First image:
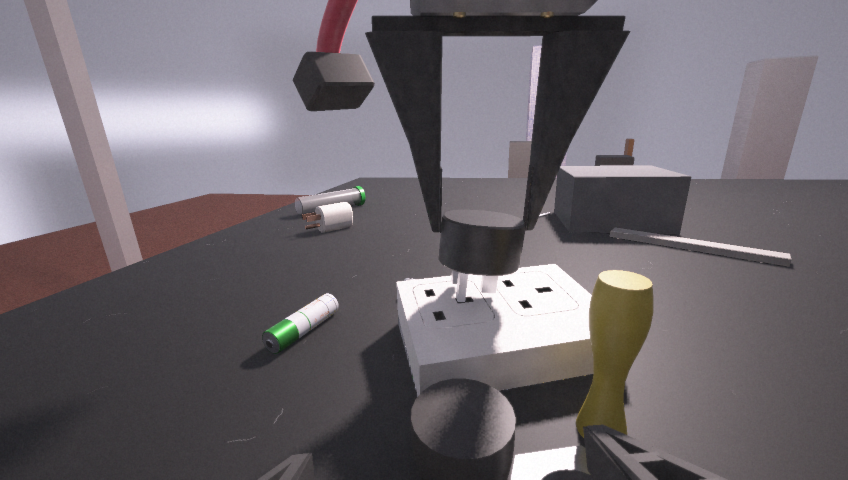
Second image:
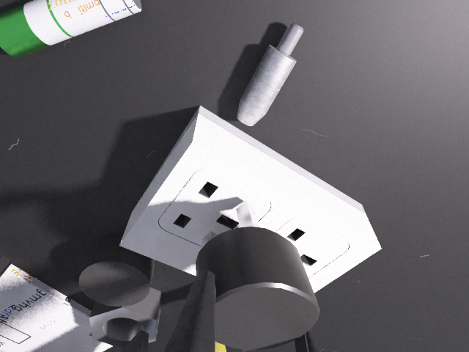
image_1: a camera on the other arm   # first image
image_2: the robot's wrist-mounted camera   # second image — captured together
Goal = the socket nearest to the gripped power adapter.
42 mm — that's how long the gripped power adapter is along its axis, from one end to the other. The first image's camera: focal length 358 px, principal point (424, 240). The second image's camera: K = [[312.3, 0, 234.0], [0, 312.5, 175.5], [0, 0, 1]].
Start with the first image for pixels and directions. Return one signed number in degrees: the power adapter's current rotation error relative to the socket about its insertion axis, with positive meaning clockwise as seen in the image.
10

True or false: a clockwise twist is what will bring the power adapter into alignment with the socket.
False

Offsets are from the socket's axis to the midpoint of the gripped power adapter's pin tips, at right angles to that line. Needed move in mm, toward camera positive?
6.4 mm

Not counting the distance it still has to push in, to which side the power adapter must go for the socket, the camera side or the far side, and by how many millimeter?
To the camera side, 6.4 mm.

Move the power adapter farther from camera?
No

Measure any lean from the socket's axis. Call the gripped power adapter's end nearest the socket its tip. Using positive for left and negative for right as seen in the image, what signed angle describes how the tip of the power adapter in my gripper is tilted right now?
4°

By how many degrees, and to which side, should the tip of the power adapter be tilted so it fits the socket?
4° to the right

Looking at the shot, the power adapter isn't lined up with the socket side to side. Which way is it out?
Right

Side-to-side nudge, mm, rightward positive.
-12.4 mm

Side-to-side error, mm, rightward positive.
12.4 mm

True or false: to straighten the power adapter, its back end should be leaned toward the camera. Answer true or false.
true

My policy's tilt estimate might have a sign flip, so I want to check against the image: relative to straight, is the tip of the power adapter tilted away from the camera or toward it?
The tip is tilted toward the camera.

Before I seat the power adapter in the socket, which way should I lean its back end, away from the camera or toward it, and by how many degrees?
Toward the camera, by 7 degrees.
